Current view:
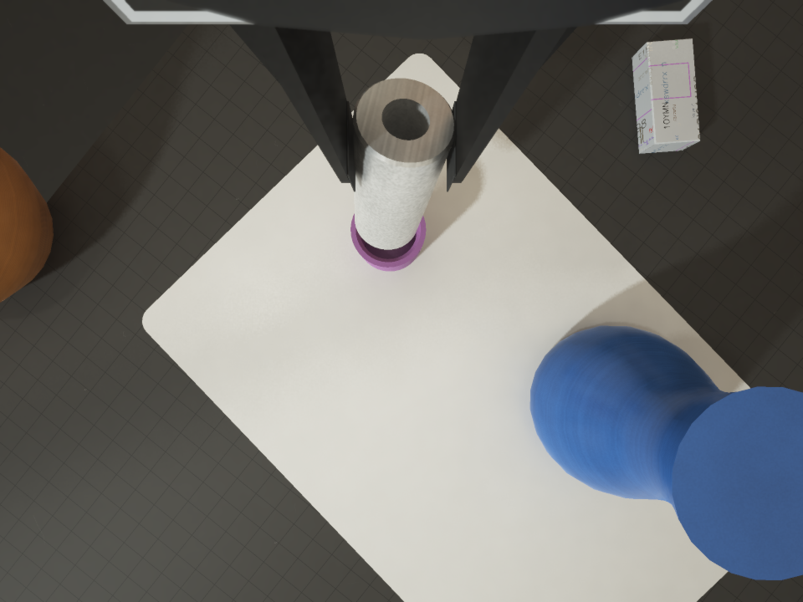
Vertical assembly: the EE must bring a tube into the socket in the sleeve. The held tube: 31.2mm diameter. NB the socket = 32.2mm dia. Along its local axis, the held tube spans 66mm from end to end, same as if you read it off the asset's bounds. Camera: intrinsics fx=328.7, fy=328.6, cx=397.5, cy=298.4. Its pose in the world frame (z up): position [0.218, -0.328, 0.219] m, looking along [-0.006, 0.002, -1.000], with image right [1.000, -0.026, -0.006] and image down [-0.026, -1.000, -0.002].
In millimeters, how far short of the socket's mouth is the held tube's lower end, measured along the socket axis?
Hard to tell from nearly end-on: probably 14 to 33 mm. A look from the side would help.
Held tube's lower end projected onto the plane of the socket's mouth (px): (388, 229)
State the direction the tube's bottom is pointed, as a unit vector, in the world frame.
[-0.13, -0.22, -0.97]
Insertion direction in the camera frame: [0.01, 0.00, 1.00]
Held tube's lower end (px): (386, 219)
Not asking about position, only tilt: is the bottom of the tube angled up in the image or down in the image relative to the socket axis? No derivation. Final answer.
Down
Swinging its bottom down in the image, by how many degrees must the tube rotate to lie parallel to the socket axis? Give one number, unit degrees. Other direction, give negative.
-12.6
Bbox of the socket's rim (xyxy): [359, 200, 417, 258]
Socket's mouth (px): (388, 229)
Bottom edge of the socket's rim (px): (388, 258)
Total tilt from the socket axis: 14.6 degrees
